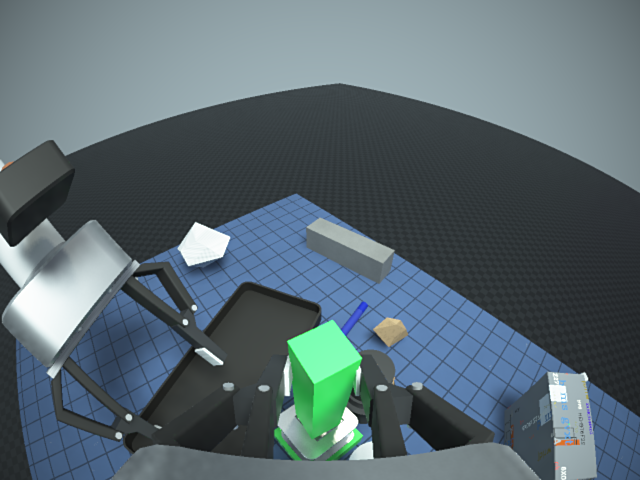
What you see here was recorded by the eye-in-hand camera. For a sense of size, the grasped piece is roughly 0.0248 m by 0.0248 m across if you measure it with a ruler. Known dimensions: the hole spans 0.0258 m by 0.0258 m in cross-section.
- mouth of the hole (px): (319, 418)
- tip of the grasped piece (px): (317, 419)
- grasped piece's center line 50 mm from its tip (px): (319, 397)
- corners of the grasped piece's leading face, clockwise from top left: (295, 413), (323, 399), (339, 424), (311, 439)
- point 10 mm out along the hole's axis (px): (319, 414)
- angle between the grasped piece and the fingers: 50°
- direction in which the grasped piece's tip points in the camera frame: [-0.03, 0.76, 0.65]
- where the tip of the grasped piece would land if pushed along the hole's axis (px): (317, 419)
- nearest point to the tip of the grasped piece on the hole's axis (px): (319, 417)
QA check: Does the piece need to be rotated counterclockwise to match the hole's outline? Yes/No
Yes
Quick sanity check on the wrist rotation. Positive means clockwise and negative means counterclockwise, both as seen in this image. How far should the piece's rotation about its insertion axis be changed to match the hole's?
-9°
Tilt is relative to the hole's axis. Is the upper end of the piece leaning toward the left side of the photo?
No
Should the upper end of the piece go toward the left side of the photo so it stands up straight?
Yes
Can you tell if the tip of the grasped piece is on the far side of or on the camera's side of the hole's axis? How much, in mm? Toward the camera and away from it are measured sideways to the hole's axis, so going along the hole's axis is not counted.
camera's side, 1 mm
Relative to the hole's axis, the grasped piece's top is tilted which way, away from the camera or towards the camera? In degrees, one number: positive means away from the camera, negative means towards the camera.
-3
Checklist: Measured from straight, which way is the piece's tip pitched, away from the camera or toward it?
The tip is pitched 3° away from the camera.
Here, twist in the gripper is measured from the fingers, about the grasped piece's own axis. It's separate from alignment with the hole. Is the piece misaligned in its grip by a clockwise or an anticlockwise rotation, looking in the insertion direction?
Anticlockwise
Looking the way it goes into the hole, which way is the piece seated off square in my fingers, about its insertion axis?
Counterclockwise
